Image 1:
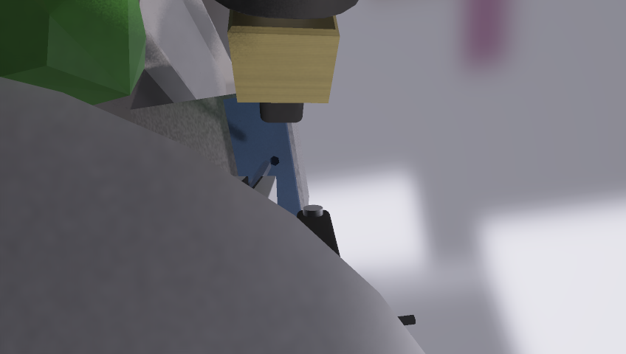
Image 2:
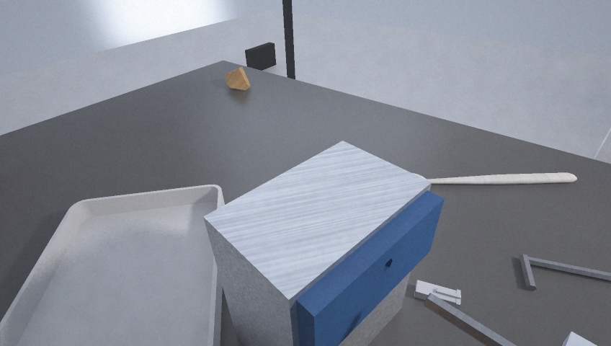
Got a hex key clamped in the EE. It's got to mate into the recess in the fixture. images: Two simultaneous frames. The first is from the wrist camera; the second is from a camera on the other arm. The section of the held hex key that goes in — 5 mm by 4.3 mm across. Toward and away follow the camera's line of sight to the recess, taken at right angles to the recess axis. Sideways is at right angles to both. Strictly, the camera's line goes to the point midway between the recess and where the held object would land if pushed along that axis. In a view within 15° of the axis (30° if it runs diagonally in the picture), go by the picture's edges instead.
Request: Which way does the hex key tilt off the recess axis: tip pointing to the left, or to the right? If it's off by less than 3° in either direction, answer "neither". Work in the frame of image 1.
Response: neither
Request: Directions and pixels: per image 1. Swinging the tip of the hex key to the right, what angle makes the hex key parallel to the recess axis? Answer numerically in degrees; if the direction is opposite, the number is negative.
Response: 1
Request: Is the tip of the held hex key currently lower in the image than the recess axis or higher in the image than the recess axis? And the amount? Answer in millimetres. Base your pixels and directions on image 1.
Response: higher, 0.7 mm
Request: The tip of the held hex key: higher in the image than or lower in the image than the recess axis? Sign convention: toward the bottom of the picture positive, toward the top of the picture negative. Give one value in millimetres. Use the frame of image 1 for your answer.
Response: -0.7
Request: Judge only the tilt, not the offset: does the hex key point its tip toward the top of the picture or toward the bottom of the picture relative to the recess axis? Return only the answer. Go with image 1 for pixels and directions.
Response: up
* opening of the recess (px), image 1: (274, 160)
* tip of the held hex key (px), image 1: (266, 165)
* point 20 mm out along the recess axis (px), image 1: (268, 168)
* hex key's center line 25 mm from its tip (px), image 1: (257, 179)
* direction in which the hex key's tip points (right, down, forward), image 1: [0.00, -0.28, 0.96]
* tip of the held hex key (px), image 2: (427, 299)
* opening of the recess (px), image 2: (387, 265)
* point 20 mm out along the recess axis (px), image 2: (442, 302)
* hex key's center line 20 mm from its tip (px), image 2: (493, 341)
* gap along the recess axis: 15.8 mm
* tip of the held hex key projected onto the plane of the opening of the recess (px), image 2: (385, 270)
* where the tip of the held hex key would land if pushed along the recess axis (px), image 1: (271, 159)
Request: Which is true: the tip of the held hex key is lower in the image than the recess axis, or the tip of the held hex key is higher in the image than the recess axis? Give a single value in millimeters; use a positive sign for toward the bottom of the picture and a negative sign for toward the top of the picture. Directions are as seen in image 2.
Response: 1.8
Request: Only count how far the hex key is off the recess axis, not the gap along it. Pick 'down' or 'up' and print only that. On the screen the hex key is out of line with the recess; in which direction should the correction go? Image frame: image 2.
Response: up
